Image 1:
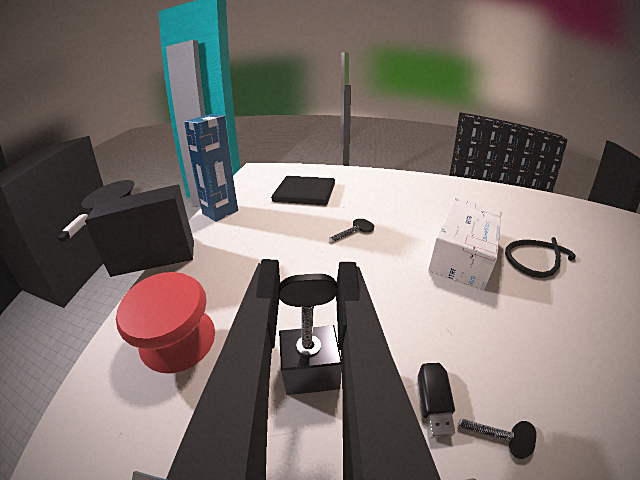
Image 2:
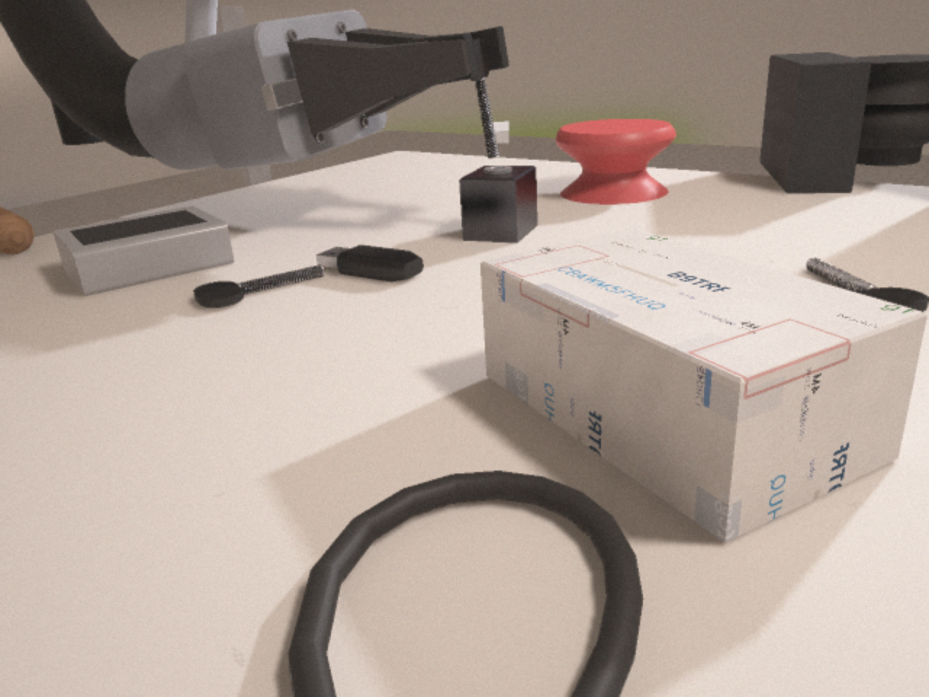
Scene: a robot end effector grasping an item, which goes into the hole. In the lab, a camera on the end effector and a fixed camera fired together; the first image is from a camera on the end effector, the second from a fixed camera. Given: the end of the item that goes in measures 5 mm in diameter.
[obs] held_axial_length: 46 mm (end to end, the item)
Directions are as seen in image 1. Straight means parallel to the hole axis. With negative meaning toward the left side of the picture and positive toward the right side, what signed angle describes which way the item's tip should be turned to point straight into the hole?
+2.8°
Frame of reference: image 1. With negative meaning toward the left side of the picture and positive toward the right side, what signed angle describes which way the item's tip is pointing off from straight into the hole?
-2.8°
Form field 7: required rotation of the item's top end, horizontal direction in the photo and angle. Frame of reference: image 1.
Left, 2.8°
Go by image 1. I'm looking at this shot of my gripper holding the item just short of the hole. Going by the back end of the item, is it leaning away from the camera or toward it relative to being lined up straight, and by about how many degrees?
Toward the camera, 7.1°
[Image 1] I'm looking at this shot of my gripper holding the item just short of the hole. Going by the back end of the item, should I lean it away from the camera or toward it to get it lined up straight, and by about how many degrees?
Away from the camera, 7.1°
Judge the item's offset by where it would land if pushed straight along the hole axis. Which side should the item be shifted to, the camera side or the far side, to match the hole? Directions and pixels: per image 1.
The far side, 2.1 mm.
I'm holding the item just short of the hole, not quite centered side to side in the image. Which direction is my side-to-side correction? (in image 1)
Rightward.
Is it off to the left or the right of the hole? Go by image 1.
left
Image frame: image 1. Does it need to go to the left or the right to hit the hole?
right
